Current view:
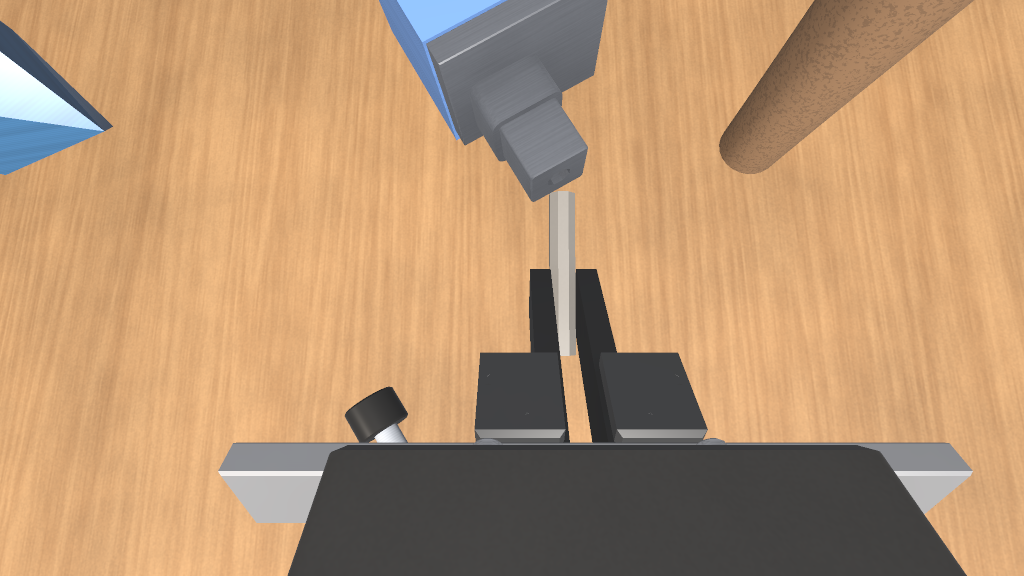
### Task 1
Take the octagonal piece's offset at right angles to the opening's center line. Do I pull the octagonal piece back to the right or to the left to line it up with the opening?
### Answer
right
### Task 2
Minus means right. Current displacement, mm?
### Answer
1.8 mm
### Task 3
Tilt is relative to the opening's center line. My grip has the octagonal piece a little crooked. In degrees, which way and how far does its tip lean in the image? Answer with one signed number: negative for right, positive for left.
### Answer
-30.8°
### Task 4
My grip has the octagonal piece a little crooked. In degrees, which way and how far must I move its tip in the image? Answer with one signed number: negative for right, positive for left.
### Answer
30.8°
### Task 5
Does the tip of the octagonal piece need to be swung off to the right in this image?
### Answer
No.
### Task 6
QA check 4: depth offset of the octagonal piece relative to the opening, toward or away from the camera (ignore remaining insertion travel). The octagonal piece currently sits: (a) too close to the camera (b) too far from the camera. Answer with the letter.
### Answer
a
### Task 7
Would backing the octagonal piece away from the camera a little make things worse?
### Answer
No
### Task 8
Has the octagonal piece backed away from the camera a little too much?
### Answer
No
